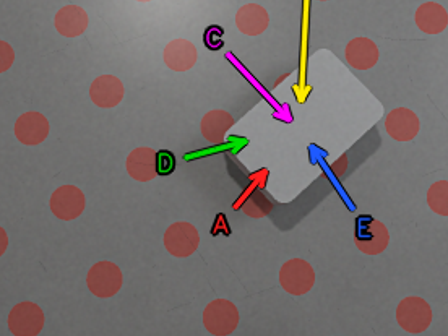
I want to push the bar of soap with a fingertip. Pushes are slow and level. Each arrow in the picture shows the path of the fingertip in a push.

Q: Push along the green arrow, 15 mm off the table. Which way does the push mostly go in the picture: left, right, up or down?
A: right

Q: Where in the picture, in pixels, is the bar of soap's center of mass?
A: (300, 128)

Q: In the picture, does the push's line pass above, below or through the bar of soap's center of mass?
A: Through it

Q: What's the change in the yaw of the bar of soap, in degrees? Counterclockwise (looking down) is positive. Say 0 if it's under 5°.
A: 0
